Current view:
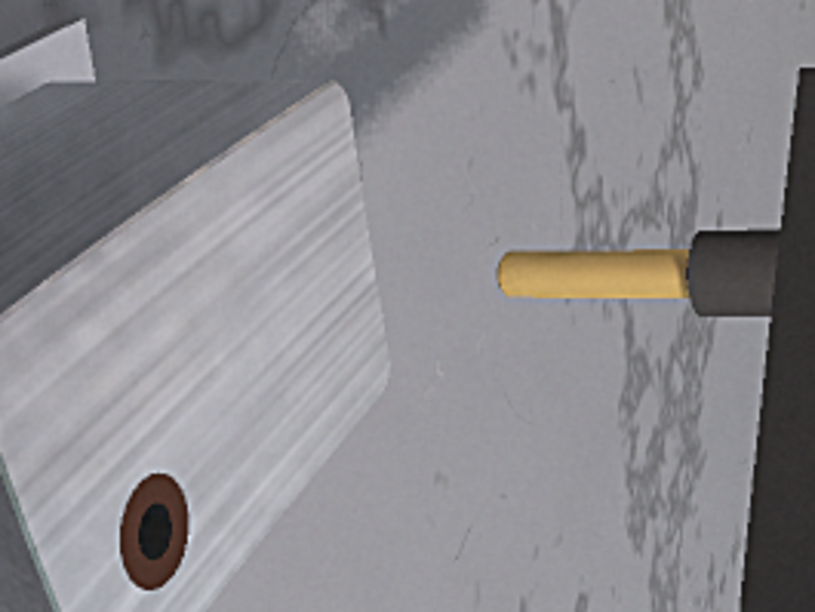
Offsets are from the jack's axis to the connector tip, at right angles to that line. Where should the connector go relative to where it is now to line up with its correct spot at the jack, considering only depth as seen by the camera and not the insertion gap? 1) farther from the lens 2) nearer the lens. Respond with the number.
2
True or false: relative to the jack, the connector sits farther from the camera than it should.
True
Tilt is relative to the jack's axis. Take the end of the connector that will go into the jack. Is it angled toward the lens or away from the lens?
Away from the lens
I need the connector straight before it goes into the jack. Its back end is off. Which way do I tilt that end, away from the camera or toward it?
Away from the camera.
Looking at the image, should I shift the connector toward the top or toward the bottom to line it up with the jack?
Shift it toward the bottom of the image.
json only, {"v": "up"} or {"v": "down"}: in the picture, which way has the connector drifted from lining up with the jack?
{"v": "up"}
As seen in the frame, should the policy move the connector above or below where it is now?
Below
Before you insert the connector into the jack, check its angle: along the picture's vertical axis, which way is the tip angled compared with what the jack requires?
Down
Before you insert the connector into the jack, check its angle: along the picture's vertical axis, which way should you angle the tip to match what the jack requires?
Up
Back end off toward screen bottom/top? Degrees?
Toward screen top, 4°
